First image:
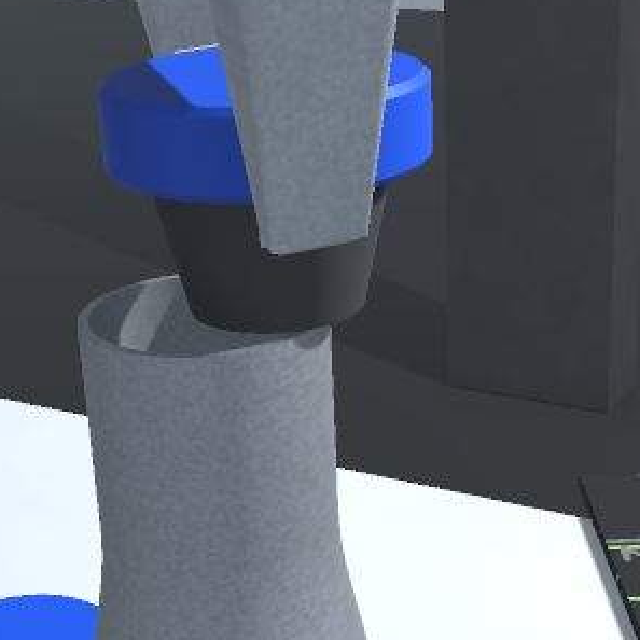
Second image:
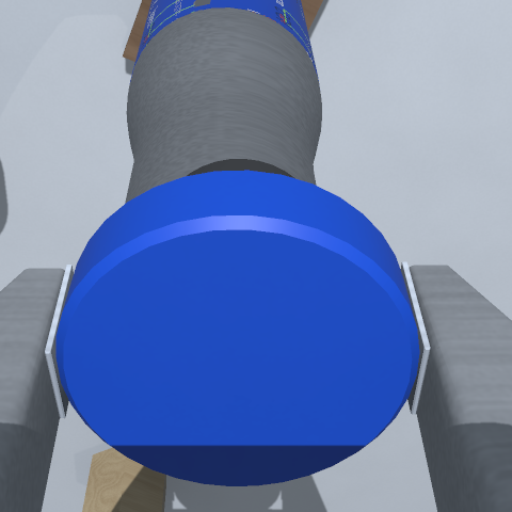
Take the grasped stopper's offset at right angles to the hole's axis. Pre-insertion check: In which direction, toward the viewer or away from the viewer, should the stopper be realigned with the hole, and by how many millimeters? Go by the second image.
Away from the viewer, 9.1 mm
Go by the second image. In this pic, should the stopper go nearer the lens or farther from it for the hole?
Farther
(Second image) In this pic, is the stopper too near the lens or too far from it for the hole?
Too near
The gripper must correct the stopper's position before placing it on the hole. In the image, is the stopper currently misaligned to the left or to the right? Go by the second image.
To the right
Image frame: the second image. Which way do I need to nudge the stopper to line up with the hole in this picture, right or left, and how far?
Left, 2.5 mm
